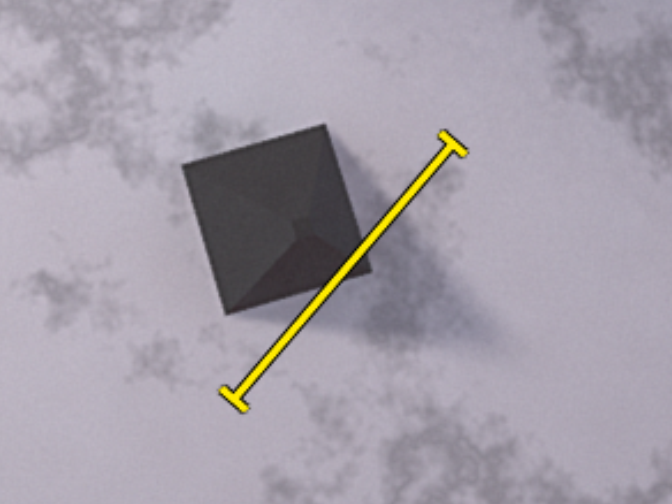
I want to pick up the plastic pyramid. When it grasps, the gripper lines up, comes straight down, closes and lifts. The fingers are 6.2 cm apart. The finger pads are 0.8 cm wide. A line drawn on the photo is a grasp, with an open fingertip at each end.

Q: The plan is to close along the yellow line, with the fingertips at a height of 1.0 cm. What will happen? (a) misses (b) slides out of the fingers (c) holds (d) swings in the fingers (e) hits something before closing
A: b
